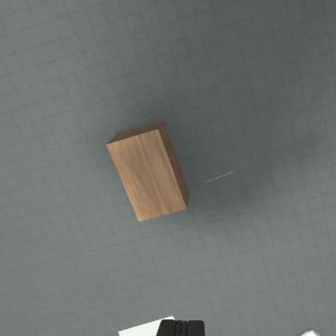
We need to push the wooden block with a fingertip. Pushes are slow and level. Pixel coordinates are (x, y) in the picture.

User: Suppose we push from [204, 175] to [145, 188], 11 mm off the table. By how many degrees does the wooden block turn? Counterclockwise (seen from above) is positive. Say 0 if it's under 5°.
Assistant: -45
